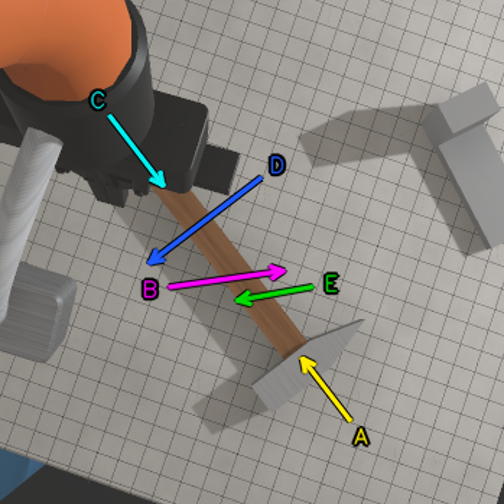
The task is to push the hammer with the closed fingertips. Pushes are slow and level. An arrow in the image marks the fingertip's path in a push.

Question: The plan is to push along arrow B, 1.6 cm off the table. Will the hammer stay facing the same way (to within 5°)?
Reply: No
